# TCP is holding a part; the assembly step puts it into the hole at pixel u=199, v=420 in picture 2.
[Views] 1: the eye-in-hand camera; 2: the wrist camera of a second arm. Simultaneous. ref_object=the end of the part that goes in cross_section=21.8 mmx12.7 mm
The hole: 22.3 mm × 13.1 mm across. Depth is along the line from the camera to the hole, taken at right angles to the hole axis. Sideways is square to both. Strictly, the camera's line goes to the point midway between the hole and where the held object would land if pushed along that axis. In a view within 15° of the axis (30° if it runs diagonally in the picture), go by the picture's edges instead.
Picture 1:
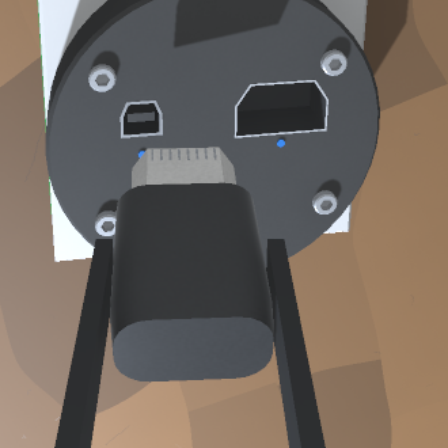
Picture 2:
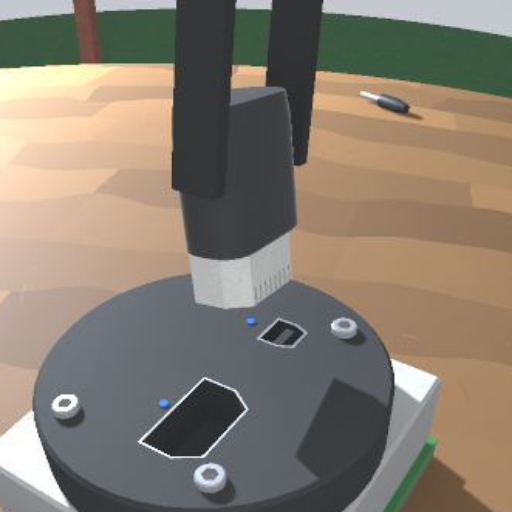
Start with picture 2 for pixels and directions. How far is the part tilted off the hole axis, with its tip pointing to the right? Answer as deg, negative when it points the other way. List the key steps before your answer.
Tip at [249, 288]
30 mm back along its center line: [236, 154]
If it were straight, that would be at [244, 161]
The difference has a component of 7.2 px to the left
At about 5.11 px/mm, that's 7.2 / 5.11 = 1.4 mm
Its tail end leans asin(1.4 / 30) = 3° that way, so its tip points to the right
Final answer: 3
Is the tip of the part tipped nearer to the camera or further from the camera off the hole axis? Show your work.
If it were straight, the part would be seen about 56° from end-on
It's seen about 66° from end-on
Its tail end leans 66 - 56 = 10° further from the camera, so its tip points nearer to the camera
Final answer: Nearer
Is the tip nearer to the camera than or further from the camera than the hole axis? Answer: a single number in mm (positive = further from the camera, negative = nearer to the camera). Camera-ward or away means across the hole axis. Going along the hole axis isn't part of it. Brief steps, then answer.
Picture 2: tip at [249, 288], hole at [199, 420]
Picture 1: tip at [182, 170], hole at [282, 108]
Let g be the gap along the axis, d the offset away from picture 2's camera, and s the offset to the right in picture 2
s ≈ 12.5 mm
In picture 2 it looks 27.4 mm out along the axis: 0.72 g + 0.7 d - 0.04 s = 27.4
In picture 1 it looks -25.3 mm across the axis (right is positive): -0.99 d - 0.14 s = -25.3
Solving: g = 15.6 mm, d = 23.8 mm
Final answer: 23.8
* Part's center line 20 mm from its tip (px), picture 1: [187, 243]
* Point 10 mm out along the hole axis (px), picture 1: [294, 129]
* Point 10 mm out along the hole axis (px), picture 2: [194, 384]
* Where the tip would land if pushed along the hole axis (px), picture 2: [251, 345]
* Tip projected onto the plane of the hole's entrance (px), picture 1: [173, 133]
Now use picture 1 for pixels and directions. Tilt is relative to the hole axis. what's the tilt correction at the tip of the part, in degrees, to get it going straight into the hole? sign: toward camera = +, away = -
-5°
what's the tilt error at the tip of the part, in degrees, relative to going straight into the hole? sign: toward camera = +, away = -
+5°
